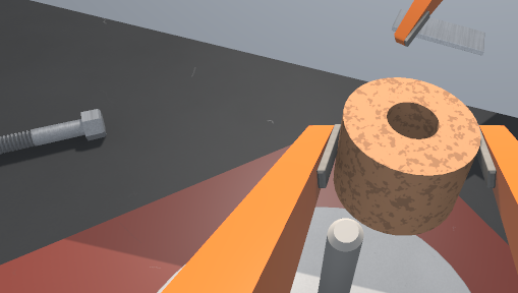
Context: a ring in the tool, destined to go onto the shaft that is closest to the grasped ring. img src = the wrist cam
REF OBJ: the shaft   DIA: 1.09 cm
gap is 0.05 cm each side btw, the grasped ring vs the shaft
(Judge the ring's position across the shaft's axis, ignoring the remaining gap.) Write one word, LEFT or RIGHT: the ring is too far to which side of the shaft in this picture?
RIGHT
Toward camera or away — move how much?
2 mm away from the camera.
